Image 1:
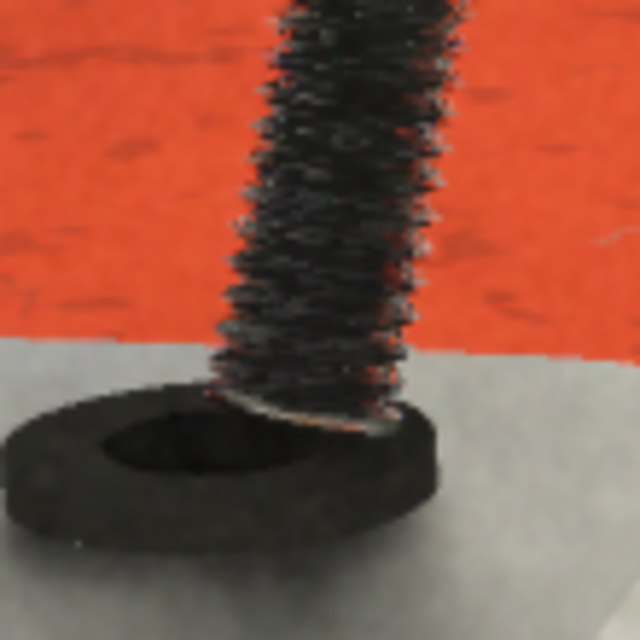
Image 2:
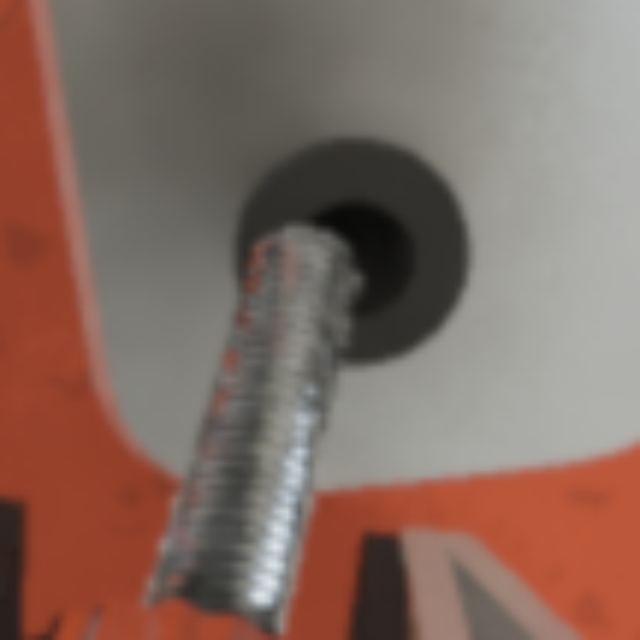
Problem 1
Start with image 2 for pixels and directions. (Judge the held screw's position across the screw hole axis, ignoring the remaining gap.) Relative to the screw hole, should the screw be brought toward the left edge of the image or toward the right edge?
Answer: It should be brought toward the right edge.
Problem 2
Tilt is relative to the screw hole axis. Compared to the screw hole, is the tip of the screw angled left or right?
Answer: Right.
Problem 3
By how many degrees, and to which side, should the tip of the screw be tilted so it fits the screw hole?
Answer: 11° to the left
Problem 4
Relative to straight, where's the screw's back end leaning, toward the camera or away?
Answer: It's leaning away from the camera.
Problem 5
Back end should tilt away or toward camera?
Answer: toward
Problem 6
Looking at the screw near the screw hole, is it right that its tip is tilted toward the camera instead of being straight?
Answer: Yes
